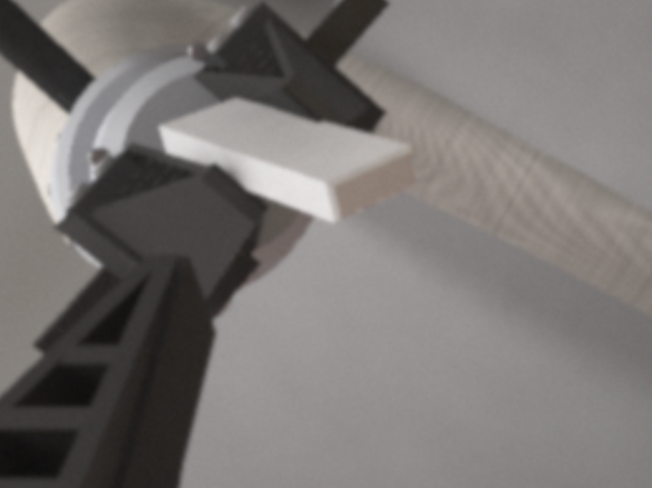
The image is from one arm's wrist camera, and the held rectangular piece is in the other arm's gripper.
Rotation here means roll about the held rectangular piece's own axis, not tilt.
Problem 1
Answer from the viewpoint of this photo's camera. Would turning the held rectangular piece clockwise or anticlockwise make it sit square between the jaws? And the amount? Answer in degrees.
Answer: 29.9° anticlockwise
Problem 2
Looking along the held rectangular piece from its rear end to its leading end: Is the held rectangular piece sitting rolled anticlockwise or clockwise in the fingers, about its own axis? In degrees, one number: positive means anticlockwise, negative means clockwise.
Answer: 29.9
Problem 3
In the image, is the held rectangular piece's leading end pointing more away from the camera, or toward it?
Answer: Toward
